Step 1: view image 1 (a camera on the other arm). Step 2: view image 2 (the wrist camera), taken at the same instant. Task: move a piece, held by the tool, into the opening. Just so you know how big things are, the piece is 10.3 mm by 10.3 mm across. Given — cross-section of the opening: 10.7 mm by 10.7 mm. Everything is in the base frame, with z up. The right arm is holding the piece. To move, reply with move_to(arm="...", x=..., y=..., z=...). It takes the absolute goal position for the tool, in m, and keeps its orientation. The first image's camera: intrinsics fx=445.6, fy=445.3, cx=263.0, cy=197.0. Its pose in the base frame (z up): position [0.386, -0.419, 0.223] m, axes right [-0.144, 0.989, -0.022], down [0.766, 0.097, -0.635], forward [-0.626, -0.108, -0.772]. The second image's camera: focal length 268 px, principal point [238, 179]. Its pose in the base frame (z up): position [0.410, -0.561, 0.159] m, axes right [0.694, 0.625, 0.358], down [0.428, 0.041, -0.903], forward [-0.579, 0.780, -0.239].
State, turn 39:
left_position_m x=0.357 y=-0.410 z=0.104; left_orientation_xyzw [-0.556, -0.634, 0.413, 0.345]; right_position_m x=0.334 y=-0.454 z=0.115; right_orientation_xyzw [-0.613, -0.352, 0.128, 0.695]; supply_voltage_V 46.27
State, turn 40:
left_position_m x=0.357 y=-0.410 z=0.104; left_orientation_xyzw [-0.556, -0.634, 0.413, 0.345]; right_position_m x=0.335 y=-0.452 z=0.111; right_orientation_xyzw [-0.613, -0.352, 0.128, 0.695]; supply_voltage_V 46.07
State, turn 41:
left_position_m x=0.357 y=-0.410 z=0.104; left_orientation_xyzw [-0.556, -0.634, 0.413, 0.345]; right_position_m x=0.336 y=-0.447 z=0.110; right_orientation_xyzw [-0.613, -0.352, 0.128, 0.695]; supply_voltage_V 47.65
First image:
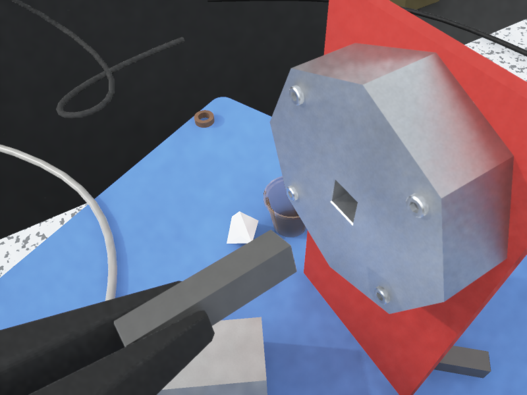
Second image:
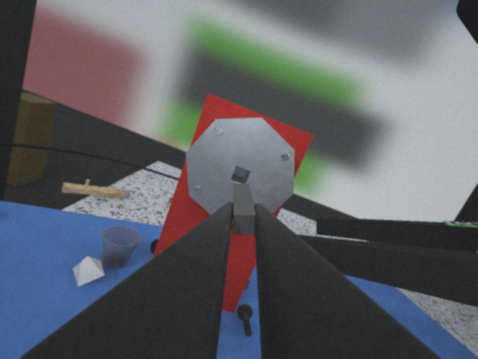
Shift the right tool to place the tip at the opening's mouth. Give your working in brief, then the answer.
Now at x=0.336 y=-0.447 z=0.110
Move by x=-0.017 y=0.016 z=0.004
x: 0.336 - 0.017 = 0.319
y: -0.447 + 0.016 = -0.431
z: 0.110 + 0.004 = 0.114
Answer: move_to(arm="right", x=0.319, y=-0.431, z=0.114)
